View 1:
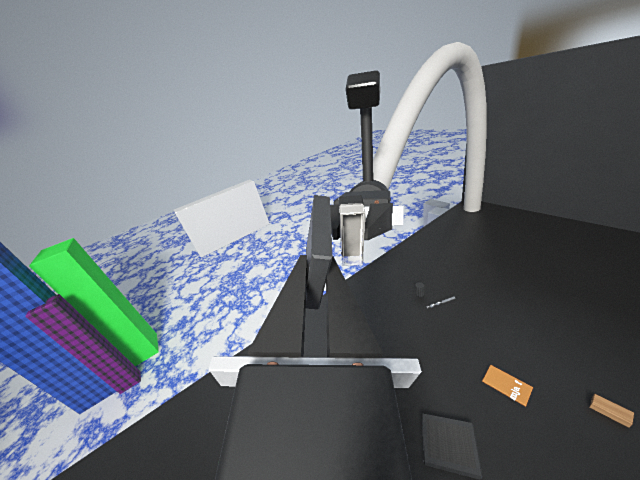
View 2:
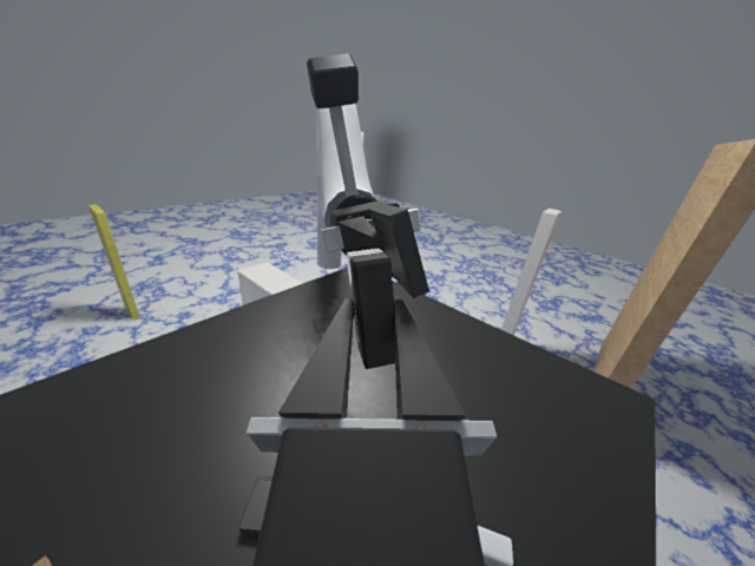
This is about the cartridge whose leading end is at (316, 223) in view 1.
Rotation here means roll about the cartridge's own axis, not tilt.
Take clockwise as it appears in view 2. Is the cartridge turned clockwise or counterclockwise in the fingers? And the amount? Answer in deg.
7° counterclockwise

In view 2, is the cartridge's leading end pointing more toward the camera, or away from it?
toward

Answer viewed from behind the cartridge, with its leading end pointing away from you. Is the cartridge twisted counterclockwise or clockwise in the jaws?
clockwise

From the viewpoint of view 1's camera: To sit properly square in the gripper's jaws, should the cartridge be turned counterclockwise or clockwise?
counterclockwise

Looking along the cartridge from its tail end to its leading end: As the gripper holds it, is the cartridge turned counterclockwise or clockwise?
clockwise
